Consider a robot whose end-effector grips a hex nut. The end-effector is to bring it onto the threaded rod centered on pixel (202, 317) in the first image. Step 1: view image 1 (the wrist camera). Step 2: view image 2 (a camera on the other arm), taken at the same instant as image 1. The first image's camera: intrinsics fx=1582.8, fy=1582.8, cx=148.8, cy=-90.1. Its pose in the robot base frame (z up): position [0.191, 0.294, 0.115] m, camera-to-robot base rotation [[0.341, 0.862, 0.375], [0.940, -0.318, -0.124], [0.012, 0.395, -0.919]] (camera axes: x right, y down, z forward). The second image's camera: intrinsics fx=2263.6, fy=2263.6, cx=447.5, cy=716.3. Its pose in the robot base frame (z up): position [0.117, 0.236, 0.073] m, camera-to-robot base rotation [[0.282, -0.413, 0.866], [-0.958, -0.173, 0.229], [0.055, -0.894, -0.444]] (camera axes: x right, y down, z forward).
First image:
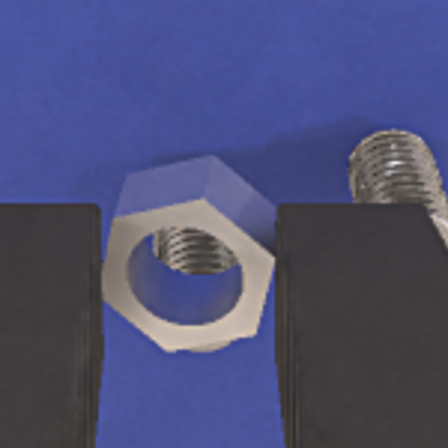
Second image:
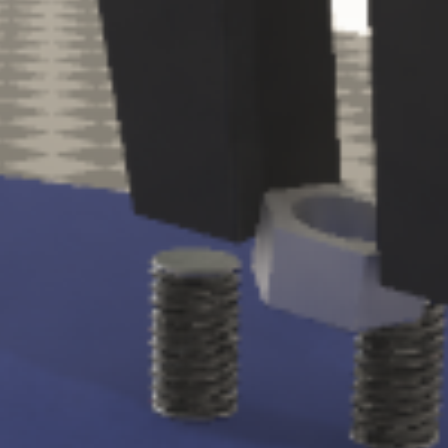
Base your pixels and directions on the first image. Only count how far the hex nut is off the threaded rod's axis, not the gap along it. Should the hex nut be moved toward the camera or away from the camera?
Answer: away from the camera

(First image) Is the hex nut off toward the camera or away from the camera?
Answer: toward the camera
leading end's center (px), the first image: x=196, y=227
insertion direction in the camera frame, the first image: [-0.01, -0.39, 0.92]
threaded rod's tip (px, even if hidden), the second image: x=401, y=287
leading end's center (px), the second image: x=335, y=296
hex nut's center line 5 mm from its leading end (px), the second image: x=348, y=219
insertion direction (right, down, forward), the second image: [-0.05, 0.89, 0.44]
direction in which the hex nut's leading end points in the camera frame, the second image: [-0.18, 0.83, 0.53]
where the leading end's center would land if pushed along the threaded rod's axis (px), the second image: x=334, y=312
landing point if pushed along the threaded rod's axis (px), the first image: x=195, y=218

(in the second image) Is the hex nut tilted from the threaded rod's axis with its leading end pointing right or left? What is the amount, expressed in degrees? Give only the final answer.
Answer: left, 7°

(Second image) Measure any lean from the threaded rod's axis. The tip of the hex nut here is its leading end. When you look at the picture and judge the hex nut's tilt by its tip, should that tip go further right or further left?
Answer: The tip should go further right.
